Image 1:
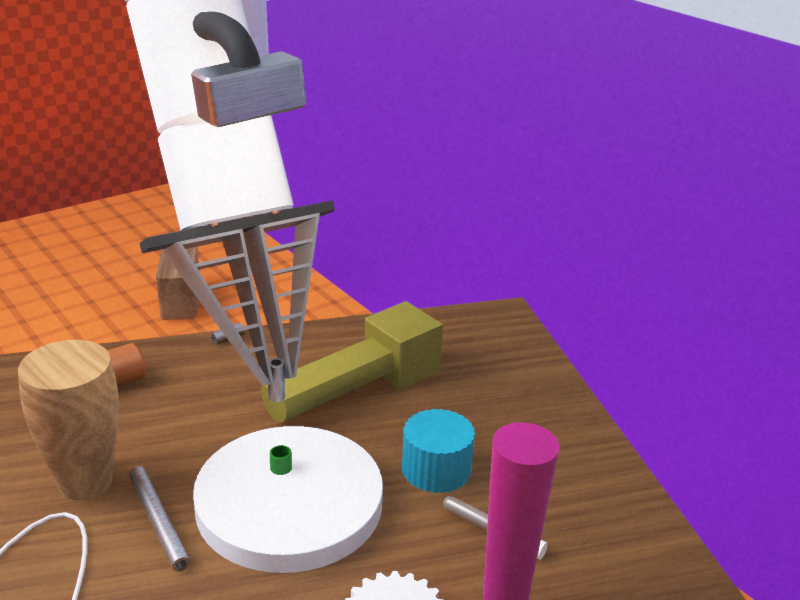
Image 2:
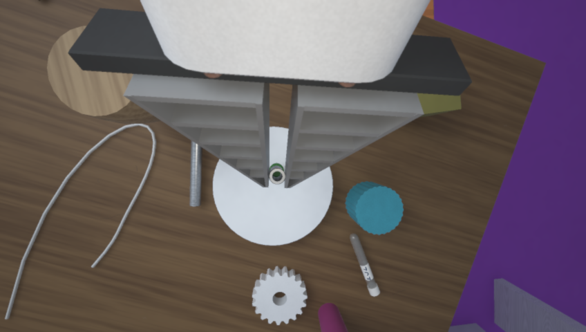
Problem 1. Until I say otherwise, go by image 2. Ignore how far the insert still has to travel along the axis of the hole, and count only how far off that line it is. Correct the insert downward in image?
Yes
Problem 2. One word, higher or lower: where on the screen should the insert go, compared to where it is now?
lower
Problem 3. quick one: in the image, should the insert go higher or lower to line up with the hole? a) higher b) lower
b
